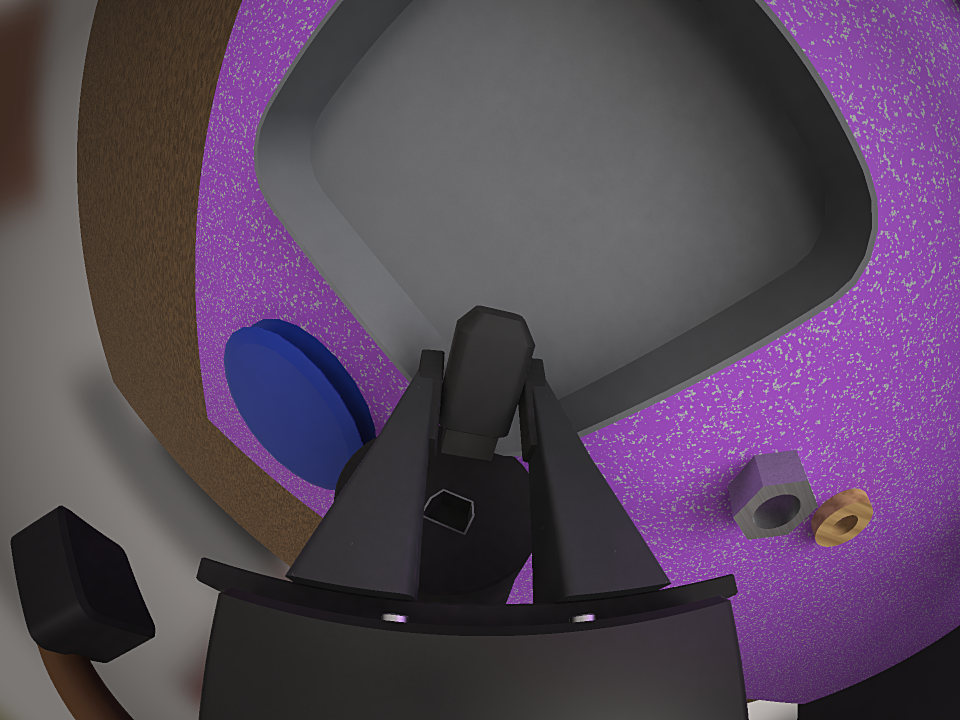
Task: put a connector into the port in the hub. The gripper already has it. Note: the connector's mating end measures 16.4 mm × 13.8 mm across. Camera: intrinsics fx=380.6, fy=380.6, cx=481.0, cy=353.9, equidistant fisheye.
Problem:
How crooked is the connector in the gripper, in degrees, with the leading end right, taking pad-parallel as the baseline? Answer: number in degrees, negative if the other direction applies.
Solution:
-8
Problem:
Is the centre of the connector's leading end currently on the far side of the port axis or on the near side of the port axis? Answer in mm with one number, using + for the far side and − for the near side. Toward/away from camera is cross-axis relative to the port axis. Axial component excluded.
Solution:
+7.0
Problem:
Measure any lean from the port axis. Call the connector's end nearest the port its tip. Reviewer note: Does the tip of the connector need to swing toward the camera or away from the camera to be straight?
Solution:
The tip needs to swing 15° away from the camera.
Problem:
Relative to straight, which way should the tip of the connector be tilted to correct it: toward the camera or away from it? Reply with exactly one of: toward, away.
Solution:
away
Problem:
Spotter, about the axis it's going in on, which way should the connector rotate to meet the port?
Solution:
Clockwise
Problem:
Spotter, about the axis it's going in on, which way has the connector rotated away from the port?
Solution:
Counterclockwise
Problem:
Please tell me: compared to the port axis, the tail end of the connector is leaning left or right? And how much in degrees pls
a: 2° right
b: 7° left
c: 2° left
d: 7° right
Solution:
a
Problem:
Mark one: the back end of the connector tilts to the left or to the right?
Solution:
right
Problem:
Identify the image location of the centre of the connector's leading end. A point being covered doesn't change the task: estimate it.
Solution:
(465, 446)
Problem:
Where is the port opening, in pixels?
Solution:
(450, 509)
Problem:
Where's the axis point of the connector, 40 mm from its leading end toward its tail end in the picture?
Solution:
(495, 332)
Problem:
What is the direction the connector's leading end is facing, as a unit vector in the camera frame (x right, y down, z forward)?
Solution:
[-0.24, 0.93, 0.30]
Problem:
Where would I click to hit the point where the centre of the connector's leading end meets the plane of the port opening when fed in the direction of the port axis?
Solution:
(454, 495)
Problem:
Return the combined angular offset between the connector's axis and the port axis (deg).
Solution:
15°
